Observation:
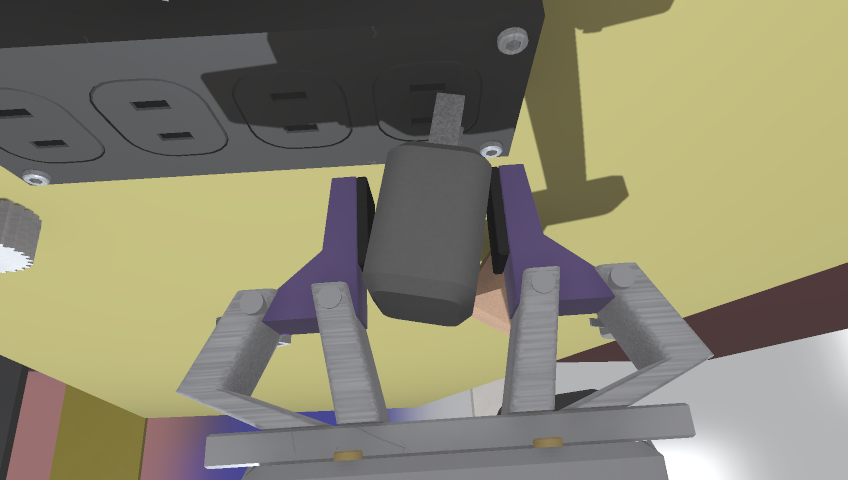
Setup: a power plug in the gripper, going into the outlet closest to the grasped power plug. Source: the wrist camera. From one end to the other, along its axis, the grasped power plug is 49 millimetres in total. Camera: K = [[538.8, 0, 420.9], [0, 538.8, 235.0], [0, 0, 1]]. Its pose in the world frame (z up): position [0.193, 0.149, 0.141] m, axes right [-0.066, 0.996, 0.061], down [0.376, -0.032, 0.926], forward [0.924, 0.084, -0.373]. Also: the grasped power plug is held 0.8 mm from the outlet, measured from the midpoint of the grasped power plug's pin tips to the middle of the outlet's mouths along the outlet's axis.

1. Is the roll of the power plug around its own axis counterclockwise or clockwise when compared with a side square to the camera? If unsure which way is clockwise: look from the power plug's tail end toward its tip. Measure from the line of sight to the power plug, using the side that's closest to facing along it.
counterclockwise
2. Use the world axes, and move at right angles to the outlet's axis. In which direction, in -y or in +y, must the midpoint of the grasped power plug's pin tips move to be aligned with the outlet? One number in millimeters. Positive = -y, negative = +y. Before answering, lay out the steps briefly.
Move right ≈ -5.4 mm, along [-0.15, 0.99, 0.00]
Move away from the camera ≈ -2.1 mm, along [0.99, 0.15, 0.00]
y: -5.4 × 0.99 + -2.1 × 0.15 = -5.7 mm
Answer: 5.7
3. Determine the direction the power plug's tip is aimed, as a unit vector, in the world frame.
[-0.02, 0.22, -0.98]
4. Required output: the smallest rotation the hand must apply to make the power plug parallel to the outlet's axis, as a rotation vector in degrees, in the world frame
[-12, -1, 0]
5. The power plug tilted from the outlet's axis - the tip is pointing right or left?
right
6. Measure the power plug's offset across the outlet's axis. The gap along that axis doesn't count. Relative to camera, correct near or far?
Near
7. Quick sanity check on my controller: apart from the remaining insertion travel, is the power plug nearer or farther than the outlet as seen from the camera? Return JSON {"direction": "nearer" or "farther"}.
{"direction": "farther"}
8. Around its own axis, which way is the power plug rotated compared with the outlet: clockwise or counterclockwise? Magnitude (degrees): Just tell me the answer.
counterclockwise, 2°
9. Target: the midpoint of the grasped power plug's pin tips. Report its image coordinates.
[451, 111]
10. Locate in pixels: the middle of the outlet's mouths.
[427, 105]
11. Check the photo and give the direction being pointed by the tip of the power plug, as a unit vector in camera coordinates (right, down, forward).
[0.16, -0.92, 0.36]
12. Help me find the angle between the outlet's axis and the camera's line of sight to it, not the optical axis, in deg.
55°
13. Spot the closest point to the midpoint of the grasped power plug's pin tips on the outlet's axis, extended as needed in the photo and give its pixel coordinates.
[427, 108]
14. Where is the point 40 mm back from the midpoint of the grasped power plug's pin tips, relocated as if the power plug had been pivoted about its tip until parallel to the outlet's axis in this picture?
[466, 271]
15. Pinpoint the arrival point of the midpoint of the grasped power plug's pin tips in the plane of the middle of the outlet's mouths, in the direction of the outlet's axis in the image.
[450, 108]
